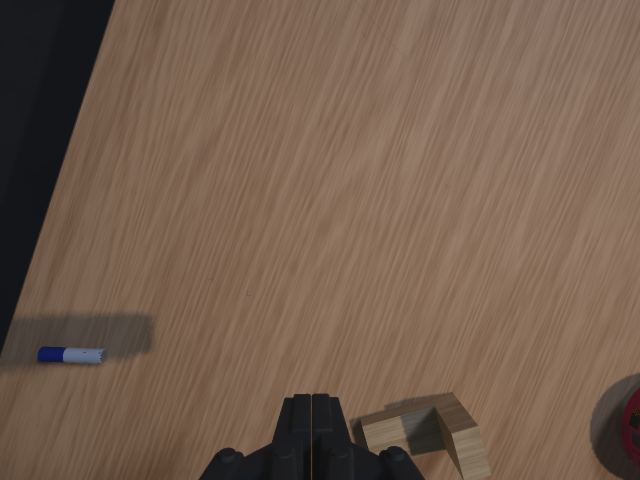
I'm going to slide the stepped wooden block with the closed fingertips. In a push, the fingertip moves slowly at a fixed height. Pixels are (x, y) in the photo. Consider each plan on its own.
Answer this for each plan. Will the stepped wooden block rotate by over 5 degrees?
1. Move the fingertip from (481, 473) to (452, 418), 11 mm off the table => Yes.
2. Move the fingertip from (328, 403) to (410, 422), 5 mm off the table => Yes.
